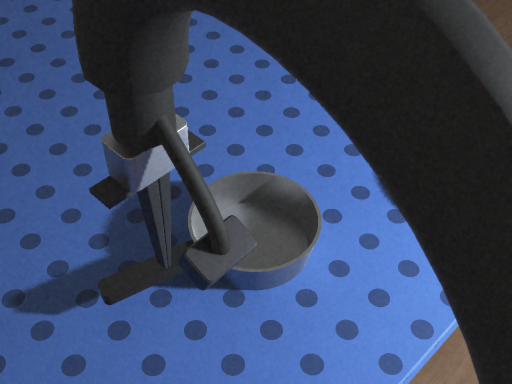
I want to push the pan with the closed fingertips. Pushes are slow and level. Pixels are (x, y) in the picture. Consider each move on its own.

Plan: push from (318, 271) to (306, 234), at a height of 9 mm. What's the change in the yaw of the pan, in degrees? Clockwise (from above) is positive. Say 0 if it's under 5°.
-26

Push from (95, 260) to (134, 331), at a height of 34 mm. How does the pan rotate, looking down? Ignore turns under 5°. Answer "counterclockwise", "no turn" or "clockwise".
counterclockwise

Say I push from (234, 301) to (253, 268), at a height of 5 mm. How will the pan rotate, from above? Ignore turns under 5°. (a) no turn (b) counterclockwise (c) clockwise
b

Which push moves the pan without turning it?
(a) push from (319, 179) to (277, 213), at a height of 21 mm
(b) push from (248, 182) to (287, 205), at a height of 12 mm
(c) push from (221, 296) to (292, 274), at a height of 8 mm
(a)

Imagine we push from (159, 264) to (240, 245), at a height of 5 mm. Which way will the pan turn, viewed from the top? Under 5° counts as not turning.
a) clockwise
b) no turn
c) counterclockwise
b

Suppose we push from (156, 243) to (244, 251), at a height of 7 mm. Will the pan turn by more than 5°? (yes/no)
yes
